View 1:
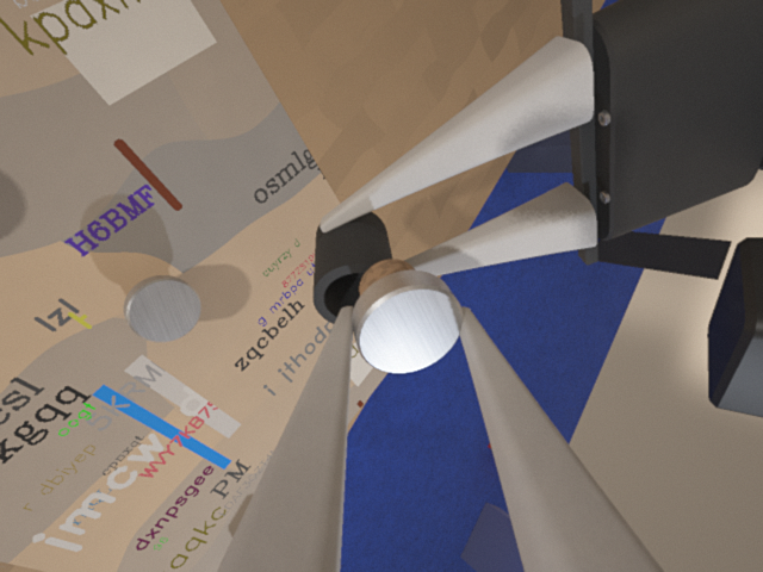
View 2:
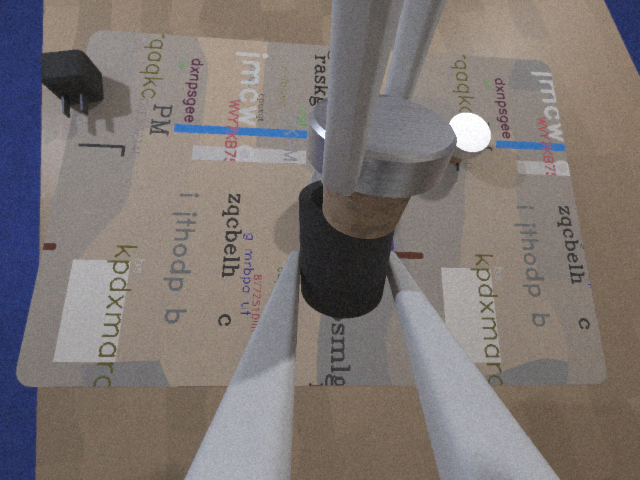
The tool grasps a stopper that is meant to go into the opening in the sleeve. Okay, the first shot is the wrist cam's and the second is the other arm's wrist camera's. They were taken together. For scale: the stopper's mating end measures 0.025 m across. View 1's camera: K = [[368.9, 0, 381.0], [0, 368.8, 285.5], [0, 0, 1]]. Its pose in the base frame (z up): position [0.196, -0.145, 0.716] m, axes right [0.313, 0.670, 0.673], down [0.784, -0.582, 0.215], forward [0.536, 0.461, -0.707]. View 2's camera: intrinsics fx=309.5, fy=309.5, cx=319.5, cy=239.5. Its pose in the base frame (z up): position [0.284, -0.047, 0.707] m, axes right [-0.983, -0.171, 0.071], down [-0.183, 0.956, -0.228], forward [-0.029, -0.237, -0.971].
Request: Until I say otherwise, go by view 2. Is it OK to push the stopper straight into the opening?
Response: Not yet. Swing the stopper's tail end 6.0° left and 9.4° away from the camera, pivoting on its leading end. Move the stopper 4 mm left and 14 mm away from the camera. Then slide it straight in.
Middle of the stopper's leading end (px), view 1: (389, 285)
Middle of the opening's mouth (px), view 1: (356, 298)
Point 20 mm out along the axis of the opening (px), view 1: (360, 337)
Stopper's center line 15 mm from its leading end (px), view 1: (400, 309)
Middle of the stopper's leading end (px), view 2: (360, 212)
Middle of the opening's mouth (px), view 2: (348, 197)
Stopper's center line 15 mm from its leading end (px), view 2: (371, 168)
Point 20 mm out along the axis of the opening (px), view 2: (353, 138)
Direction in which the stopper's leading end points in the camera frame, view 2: [-0.10, 0.71, 0.70]
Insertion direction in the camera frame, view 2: [-0.02, 0.82, 0.57]
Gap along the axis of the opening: 2 mm
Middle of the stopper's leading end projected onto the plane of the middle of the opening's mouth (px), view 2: (359, 218)
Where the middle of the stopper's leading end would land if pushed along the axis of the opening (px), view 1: (388, 281)
